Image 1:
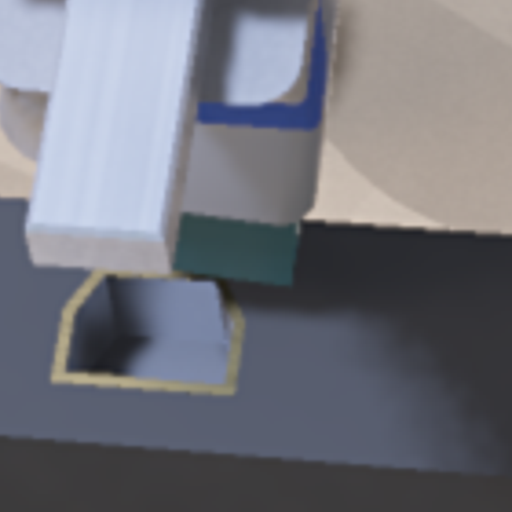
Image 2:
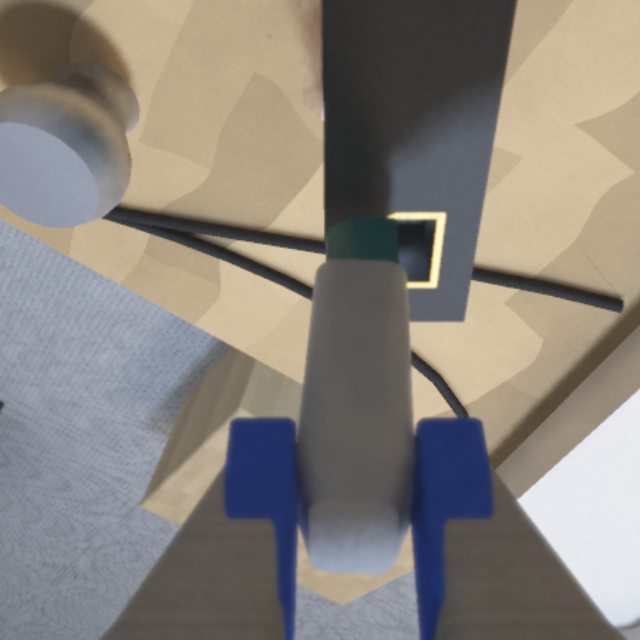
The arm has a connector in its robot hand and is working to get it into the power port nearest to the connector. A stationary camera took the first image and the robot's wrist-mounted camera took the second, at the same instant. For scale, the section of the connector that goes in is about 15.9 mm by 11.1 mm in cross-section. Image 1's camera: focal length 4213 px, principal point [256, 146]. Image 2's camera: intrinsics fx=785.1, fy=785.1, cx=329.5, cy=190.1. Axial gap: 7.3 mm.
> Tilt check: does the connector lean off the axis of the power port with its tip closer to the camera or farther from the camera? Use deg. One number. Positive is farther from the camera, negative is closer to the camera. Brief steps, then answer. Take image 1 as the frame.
Tip at [218, 229]
10 mm back along its center line: [222, 175]
If it were straight, that would be at [209, 179]
The difference has a component of 1.3 px farther from the camera
At about 8.78 px/mm, that's 1.3 / 8.78 = 0.1 mm
Its rear end leans asin(0.1 / 10) = 1° that way, so its tip points closer to the camera
=> -1
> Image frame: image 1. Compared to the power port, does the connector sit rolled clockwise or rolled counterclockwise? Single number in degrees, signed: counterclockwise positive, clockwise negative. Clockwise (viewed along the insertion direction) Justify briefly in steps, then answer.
Across its tip, its midline runs from [139, 219] to [298, 240]
Matched to the power port, that would run from [139, 219] to [298, 240]
So it's rolled about 0°
=> 0
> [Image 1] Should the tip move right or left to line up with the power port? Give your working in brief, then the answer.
Tip at [218, 229], power port at [152, 328]
Gap along the axis ≈ 7.3 mm
Pushed straight in, it lands at [225, 265]
Its miss has a component of 83.5 px right
Scale that way ≈ 9.92 px/mm
Offset = 83.5 / 9.92 = 8.4 mm
=> Left
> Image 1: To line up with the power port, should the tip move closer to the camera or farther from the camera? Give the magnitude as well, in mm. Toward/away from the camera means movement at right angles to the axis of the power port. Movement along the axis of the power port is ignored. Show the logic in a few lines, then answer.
Image 1: tip at [218, 229], power port at [152, 328]
Image 2: tip at [361, 254], power port at [402, 251]
Let g be the gap along the axis, d the offset away from image 1's camera, and s the offset to the right in image 1
s ≈ 8.4 mm
In image 1 it looks 8.2 mm out along the axis: 0.49 g + 0.87 d - 0.02 s = 8.2
In image 2 it looks -0.1 mm out along the axis: 0.7 g + 0.12 d - 0.7 s = -0.1
Solving: g = 7.3 mm, d = 5.5 mm
=> 5.5 mm closer
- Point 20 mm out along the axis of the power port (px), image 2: [411, 338]
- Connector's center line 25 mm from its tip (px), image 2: [358, 363]
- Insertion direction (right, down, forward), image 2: [0.00, -0.64, 0.77]
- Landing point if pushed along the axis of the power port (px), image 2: [360, 225]
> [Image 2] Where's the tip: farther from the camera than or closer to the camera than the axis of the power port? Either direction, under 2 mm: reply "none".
Closer
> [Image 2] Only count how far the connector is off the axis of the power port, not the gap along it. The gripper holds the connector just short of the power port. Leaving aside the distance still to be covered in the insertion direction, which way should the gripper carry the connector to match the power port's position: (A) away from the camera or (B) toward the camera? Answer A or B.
A
